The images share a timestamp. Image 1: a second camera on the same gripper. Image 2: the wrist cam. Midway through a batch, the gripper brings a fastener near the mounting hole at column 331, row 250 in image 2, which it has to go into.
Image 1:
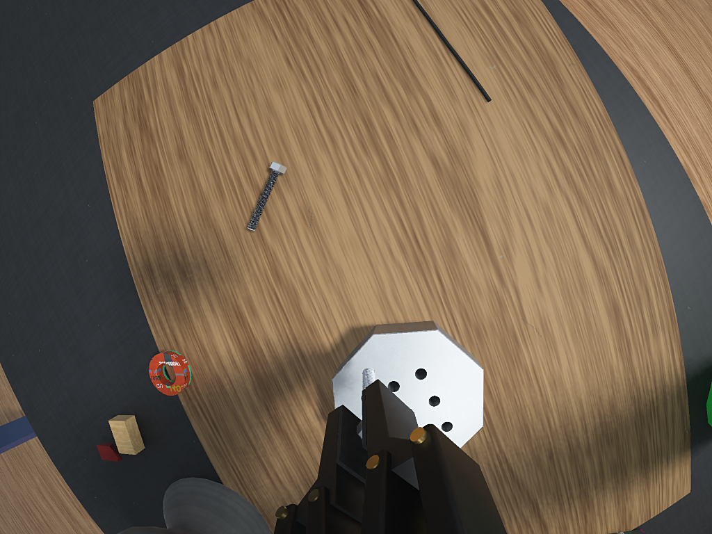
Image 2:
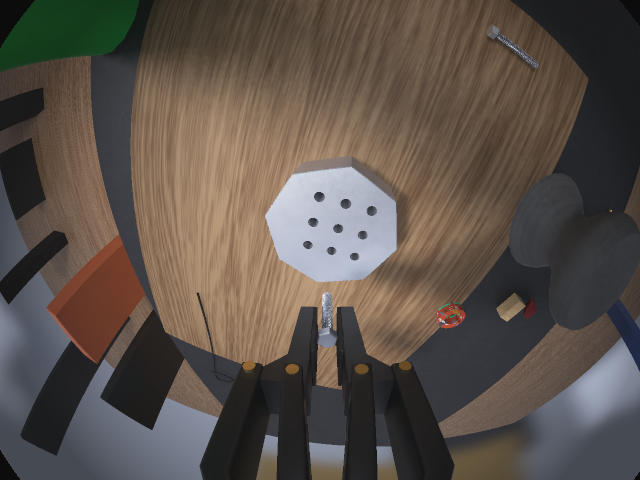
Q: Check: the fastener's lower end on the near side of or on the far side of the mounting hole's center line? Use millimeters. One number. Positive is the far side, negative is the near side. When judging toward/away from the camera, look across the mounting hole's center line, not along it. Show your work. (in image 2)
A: Image 2: tip at (327, 296), mounting hole at (331, 250)
Image 1: tip at (368, 372), mounting hole at (393, 386)
Let g be the gap along the axis, d the offset away from image 2's camera, and s the offset to the right in image 2
s ≈ 1.1 mm
In image 2 it looks 28.2 mm out along the axis: 0.57 g + 0.82 d - 0.01 s = 28.2
In image 1 it looks -6.0 mm out along the axis: 0.33 g - 0.77 d + 0.55 s = -6.0
Solving: g = 23.0 mm, d = 18.4 mm
So: 18.4

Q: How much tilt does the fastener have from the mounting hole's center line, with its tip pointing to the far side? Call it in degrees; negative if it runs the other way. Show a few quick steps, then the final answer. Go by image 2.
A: If it were straight, the fastener would be seen about 46° from end-on
It's seen about 30° from end-on
Its rear end leans 46 - 30 = 16° to the near side, so its tip points to the far side
So: 16

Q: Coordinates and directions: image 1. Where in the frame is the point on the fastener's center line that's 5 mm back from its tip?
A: (369, 378)

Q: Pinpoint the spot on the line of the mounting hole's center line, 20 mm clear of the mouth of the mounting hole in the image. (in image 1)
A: (393, 400)

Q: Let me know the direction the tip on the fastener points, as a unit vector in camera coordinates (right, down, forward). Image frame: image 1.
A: [0.01, -0.29, 0.96]

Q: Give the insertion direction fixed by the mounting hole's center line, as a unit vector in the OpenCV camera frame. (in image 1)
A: [0.11, -0.03, 0.99]

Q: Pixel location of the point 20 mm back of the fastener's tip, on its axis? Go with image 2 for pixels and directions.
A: (327, 314)

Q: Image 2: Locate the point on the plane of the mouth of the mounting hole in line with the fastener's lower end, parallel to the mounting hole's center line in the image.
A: (330, 272)

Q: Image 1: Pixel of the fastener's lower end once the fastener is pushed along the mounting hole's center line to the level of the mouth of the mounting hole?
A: (372, 359)

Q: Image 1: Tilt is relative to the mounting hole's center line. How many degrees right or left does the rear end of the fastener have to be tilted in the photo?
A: 7° left.

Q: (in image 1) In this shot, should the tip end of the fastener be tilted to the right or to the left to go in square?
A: It should be tilted to the right.
